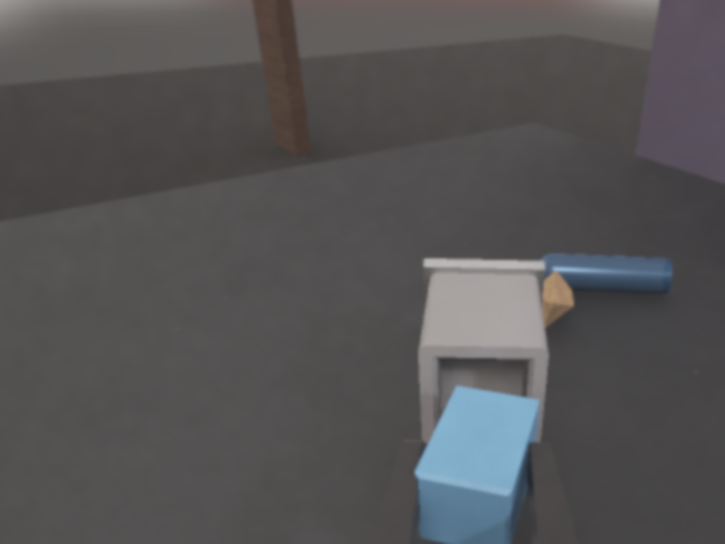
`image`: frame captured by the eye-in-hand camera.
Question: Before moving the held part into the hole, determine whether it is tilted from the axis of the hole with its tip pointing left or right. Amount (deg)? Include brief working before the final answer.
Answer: Tip at [497, 423]
30 mm back along its center line: [466, 507]
If it were straight, that would be at [499, 509]
The difference has a component of 33.0 px left
At about 4.47 px/mm, that's 33.0 / 4.47 = 7.4 mm
Its tail end leans asin(7.4 / 30) = 14° that way, so its tip points right
Answer: right, 14°

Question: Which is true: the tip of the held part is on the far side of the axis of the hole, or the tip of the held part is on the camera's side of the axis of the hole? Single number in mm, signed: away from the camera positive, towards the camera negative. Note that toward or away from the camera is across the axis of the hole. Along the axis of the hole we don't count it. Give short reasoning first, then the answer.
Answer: Tip at [497, 423], hole at [482, 398]
Gap along the axis ≈ 11.3 mm
Pushed straight in, it lands at [496, 396]
Its miss has a component of 1.7 px towards the camera
Scale that way ≈ 2.88 px/mm
Offset = 1.7 / 2.88 = 0.6 mm
Answer: -0.6

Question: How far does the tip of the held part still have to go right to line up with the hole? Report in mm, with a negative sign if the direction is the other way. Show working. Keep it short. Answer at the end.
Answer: Tip at [497, 423], hole at [482, 398]
Gap along the axis ≈ 11.3 mm
Pushed straight in, it lands at [496, 396]
Its miss has a component of 14.1 px right
Scale that way ≈ 3.62 px/mm
Offset = 14.1 / 3.62 = 3.9 mm
Answer: -3.9

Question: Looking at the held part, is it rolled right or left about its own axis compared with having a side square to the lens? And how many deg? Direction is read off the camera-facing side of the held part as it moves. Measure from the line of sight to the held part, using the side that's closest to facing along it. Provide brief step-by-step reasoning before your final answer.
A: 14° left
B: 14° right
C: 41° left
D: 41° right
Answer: Across its tip, its midline runs from [461, 416] to [533, 429]
Square to the camera, that would run from [462, 410] to [532, 436]
So it's rolled about 14° left
Answer: A

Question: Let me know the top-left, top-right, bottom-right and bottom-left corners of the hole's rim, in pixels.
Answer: [436, 360], [529, 362], [524, 433], [438, 432]

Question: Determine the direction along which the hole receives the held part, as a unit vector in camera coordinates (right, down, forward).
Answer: [0.00, -0.56, 0.83]

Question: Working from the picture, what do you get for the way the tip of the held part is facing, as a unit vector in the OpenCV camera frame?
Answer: [0.24, -0.55, 0.80]
